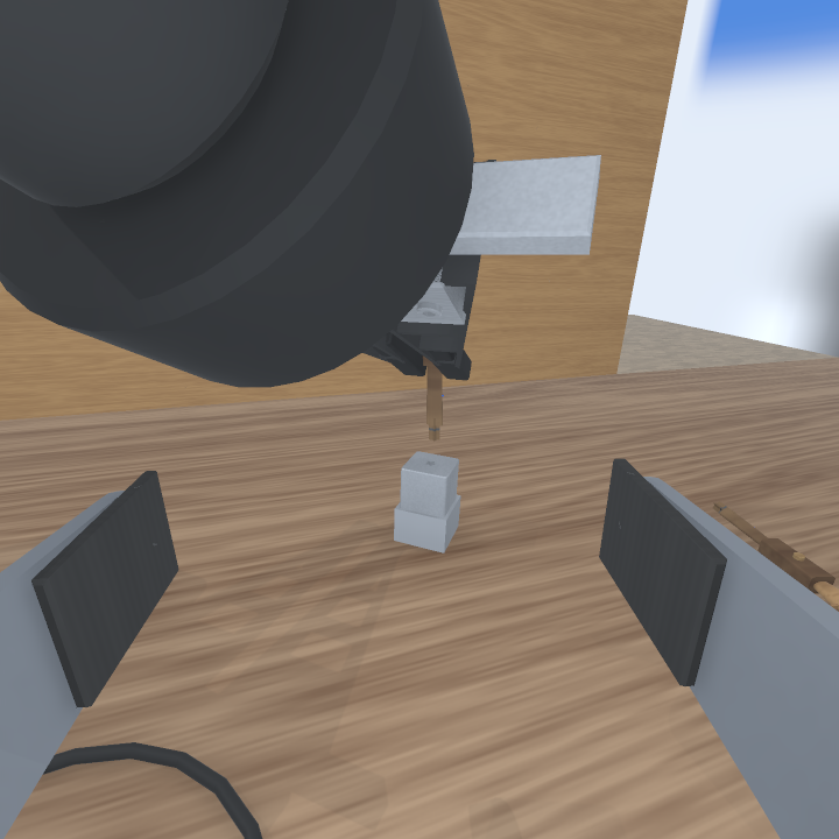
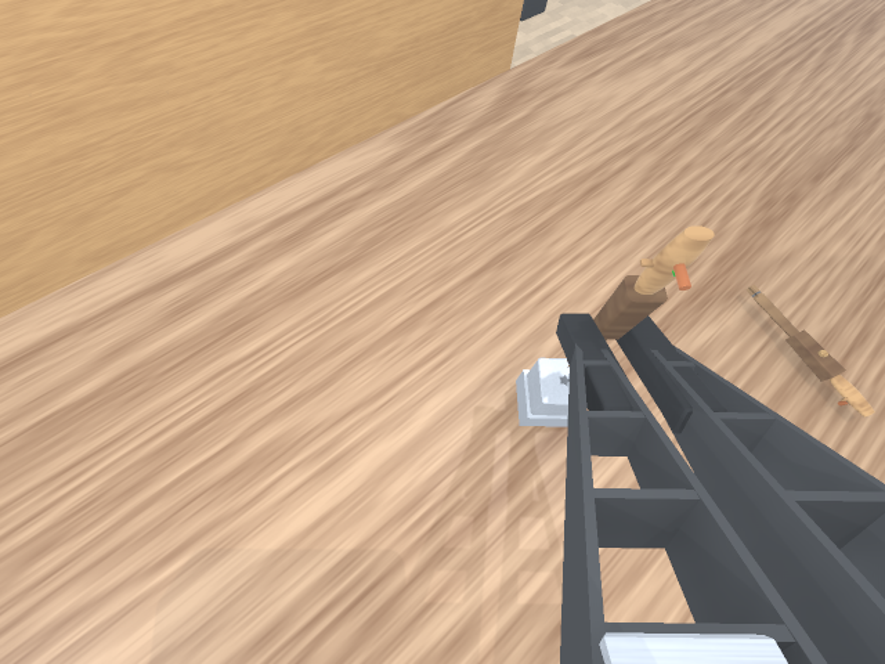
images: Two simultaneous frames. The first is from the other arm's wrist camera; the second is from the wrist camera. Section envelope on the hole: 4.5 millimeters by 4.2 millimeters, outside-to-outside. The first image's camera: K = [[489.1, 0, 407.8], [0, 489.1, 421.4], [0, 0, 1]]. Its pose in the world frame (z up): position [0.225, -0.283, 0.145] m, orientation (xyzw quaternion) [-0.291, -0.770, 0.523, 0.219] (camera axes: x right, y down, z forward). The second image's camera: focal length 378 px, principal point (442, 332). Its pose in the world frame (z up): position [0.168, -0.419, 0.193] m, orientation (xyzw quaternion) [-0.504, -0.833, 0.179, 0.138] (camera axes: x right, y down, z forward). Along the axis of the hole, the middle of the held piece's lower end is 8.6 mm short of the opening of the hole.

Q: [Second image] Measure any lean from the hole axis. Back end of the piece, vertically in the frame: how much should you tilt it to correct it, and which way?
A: 2°, up
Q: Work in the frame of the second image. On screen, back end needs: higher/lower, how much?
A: Higher, 2°
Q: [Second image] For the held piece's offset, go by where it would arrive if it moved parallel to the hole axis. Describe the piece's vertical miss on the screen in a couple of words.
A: Too far up
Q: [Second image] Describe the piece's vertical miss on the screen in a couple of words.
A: Too far up
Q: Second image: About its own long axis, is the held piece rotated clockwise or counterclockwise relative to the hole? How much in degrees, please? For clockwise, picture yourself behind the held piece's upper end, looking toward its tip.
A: Can't tell exactly from this view: somewhere between 12 deg clockwise and 18 deg counterclockwise. I'd look again from closer, or from another side.
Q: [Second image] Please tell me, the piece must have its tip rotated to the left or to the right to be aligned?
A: To the left.
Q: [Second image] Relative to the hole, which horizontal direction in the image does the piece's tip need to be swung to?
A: Left
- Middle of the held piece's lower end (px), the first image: (434, 439)
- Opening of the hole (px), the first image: (430, 463)
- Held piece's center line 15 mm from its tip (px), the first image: (434, 400)
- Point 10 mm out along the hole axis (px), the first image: (432, 438)
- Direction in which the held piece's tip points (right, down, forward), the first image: [0.02, 0.93, 0.37]
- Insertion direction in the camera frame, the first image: [-0.03, 0.93, 0.36]
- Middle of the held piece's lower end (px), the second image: (572, 364)
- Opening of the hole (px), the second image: (564, 380)
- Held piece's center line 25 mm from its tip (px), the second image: (600, 334)
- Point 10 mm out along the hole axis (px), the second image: (574, 370)
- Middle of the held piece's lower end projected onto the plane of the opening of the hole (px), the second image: (563, 373)
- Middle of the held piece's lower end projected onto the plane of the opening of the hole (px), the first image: (433, 460)
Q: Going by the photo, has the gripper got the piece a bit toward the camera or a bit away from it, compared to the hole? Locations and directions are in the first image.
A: A bit away from the camera, 2.6 mm.
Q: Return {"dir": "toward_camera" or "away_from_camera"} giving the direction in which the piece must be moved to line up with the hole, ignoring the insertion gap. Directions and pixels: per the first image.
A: {"dir": "toward_camera"}
